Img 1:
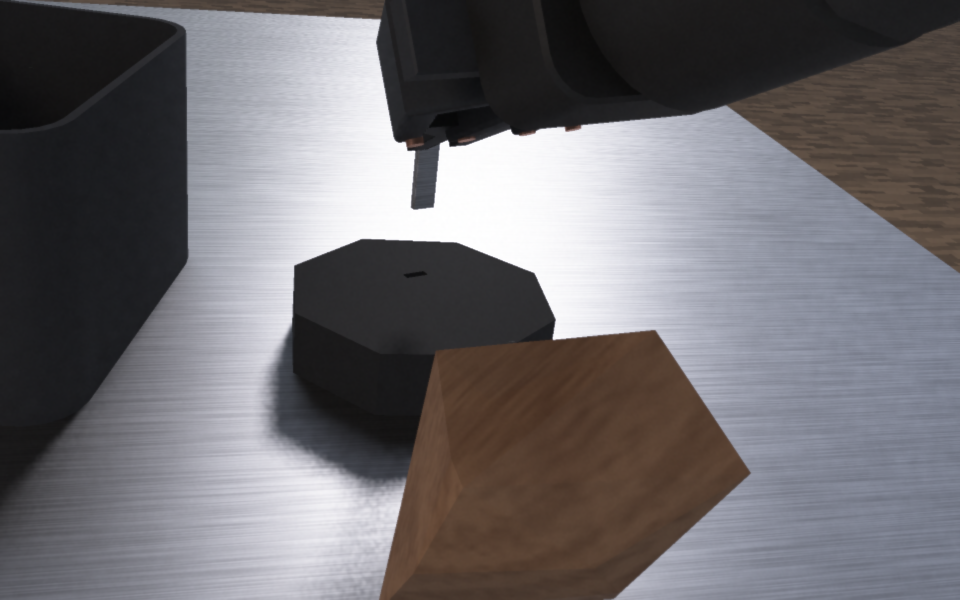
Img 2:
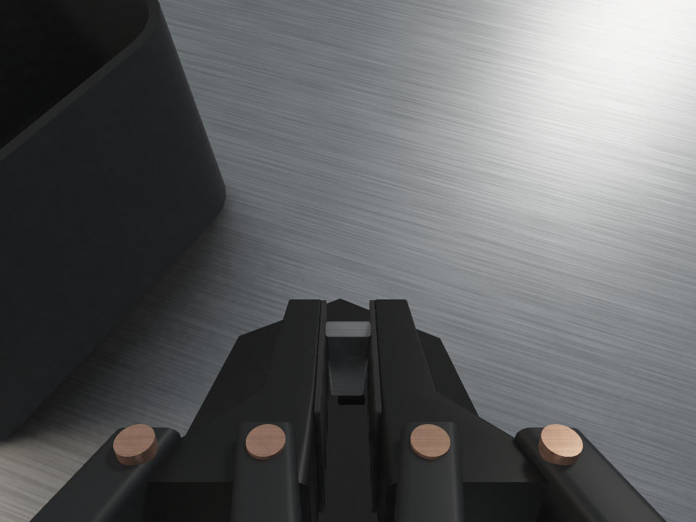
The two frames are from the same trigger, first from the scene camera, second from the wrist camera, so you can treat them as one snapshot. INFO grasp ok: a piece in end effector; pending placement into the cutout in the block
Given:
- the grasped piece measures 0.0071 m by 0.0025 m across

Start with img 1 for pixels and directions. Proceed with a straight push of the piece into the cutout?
No. Move the piece 3 mm away from the camera. Then guide it straight in.
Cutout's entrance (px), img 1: [415, 274]
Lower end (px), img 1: [422, 207]
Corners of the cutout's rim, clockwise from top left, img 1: [402, 274], [423, 270], [428, 274], [406, 278]
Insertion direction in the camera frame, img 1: [-0.11, 0.89, 0.44]
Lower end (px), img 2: [347, 389]
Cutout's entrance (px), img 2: [351, 399]
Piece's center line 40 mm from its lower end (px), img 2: [348, 332]
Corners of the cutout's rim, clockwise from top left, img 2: [338, 394], [365, 394], [365, 405], [337, 404]
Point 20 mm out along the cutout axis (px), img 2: [352, 382]
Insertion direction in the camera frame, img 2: [0.00, 0.44, 0.90]
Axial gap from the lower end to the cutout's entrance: 23 mm
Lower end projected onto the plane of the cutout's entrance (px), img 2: [347, 409]
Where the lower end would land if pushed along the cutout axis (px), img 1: [415, 278]

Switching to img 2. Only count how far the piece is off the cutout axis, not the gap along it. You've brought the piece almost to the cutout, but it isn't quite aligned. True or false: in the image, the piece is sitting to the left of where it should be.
True

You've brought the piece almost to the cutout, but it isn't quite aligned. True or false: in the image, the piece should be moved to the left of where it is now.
False

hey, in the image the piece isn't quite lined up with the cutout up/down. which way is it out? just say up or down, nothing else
down
